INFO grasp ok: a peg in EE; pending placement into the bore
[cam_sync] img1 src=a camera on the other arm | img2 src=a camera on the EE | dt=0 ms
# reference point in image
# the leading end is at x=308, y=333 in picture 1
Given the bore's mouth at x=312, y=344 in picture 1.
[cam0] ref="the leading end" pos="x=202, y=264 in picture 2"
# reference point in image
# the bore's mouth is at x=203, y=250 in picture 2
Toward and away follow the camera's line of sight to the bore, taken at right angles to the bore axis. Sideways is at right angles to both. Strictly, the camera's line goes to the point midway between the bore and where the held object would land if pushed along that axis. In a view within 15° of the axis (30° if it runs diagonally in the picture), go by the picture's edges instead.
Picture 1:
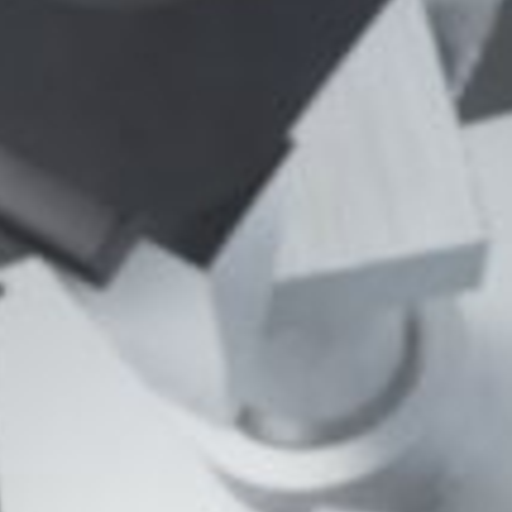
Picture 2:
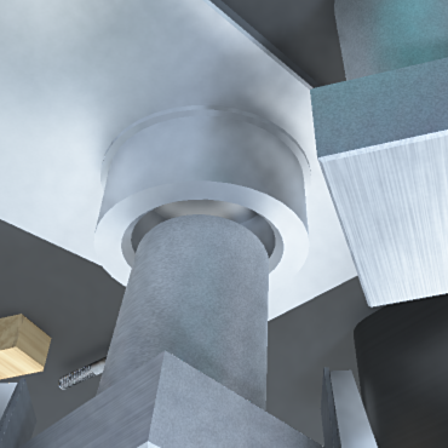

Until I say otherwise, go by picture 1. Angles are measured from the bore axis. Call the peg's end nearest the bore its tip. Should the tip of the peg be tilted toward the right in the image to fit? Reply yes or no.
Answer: yes
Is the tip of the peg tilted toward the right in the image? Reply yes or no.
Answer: no
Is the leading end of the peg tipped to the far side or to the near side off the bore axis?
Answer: far side
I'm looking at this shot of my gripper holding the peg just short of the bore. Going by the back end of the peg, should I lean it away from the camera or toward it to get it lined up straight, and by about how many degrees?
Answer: Away from the camera, 7°
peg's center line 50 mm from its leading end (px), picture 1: x=300, y=172
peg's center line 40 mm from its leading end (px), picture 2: x=179, y=425
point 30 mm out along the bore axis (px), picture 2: x=195, y=372
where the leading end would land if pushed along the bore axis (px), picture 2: x=203, y=250
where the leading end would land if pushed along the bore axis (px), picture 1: x=313, y=345
